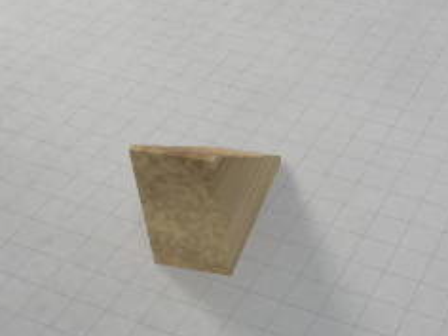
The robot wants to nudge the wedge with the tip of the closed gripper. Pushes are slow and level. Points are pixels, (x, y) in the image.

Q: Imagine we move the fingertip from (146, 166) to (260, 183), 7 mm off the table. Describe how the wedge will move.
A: It slides, and turns clockwise by about 45° (seen from above).
